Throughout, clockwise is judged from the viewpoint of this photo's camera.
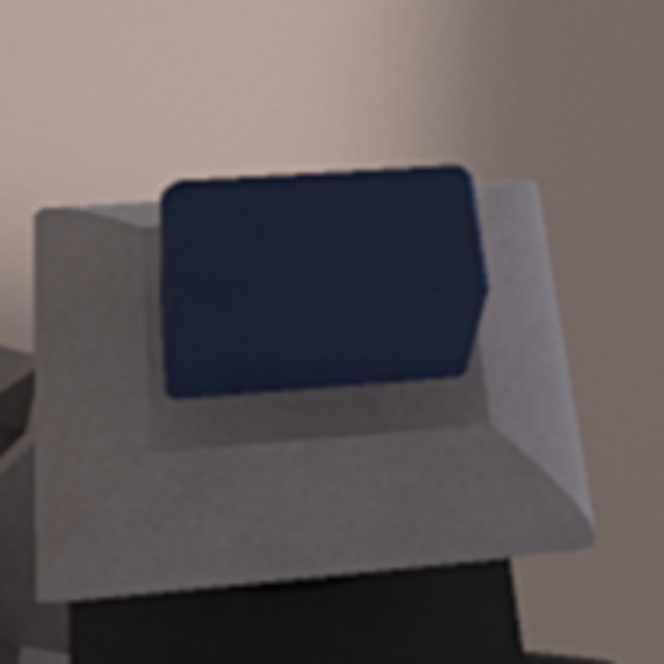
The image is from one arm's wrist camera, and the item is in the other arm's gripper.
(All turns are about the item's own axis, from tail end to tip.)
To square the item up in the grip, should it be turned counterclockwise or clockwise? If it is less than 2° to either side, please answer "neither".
clockwise
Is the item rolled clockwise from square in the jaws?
no
